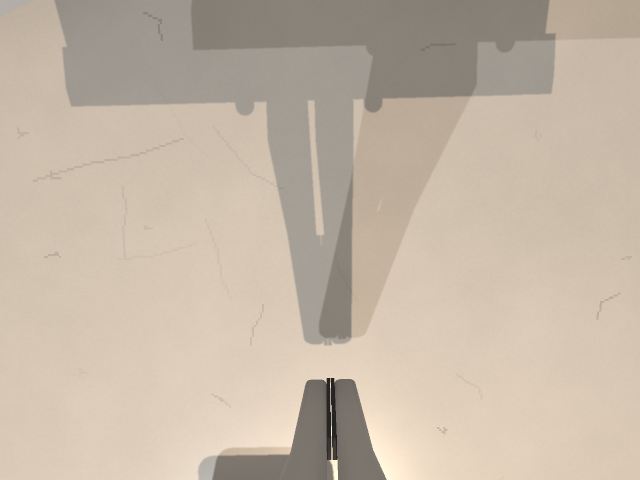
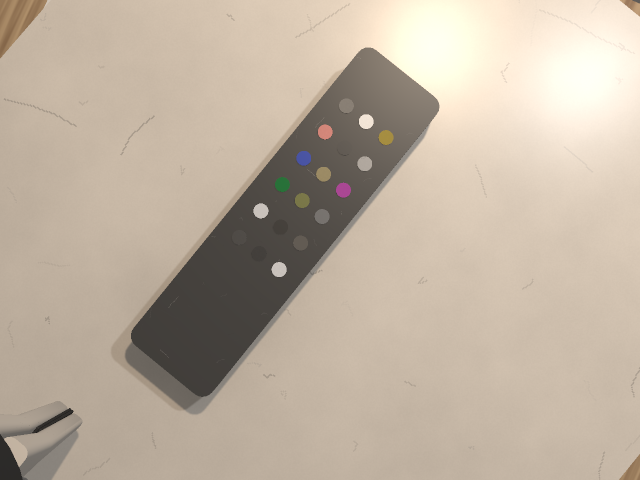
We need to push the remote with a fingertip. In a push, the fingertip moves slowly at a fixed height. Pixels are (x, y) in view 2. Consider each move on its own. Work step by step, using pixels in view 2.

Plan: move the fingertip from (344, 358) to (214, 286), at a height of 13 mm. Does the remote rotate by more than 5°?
Center of mass: (287, 221)
Looking along the push, its line passes 44 mm left of the center of mass.
Pushing on the left turns it clockwise.
Answer: Yes.

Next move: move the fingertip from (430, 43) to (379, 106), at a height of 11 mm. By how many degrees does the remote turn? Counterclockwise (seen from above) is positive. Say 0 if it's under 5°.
Center of mass: (287, 221)
The line of the push goes through the center of mass.
That leaves almost no lever to turn it.
Answer: 0
